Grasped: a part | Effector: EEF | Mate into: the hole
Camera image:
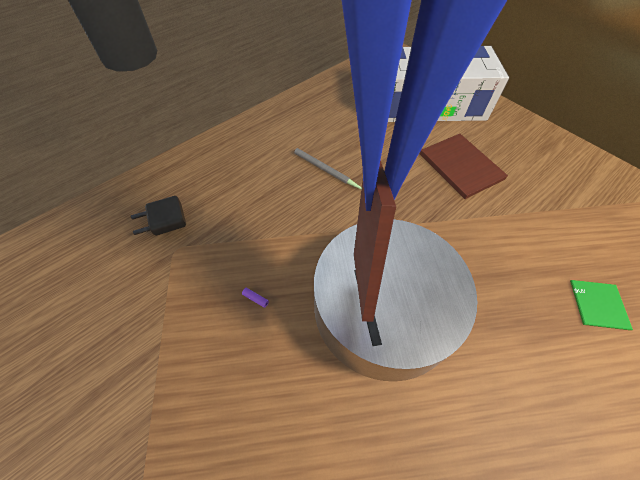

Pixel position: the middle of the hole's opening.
(367, 305)
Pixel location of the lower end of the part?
(362, 284)
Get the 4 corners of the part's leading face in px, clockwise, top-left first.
(353, 254), (362, 254), (373, 321), (362, 321)
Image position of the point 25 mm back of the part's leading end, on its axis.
(367, 253)
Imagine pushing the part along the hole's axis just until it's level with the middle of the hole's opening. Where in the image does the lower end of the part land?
(356, 306)
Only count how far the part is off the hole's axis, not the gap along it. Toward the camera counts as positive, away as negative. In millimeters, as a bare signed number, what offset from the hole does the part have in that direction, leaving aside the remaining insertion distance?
3.3
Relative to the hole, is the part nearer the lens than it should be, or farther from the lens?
Nearer
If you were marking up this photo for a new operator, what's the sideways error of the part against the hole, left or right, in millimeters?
Left, 6.8 mm
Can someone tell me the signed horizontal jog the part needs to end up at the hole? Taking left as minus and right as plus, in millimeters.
+6.8 mm
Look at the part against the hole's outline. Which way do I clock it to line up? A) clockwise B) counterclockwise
B
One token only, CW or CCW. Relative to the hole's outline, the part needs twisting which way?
CCW
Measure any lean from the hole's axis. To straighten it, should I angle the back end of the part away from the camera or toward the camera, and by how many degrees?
Toward the camera, 19 degrees
